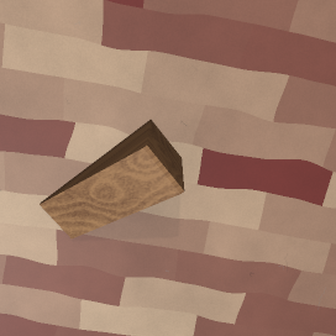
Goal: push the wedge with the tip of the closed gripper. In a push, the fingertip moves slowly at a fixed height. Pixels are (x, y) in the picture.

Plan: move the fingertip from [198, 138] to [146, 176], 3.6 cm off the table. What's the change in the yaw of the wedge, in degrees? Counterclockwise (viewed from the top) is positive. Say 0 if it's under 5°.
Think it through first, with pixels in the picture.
In the picture, it goes mostly left.
The center of mass is at [123, 179]. Projected to the push's height, it's at [119, 195].
The push's line passes through the center of mass.
Pushing left, through the center of mass, slides it with almost no turn.
Answer: 0
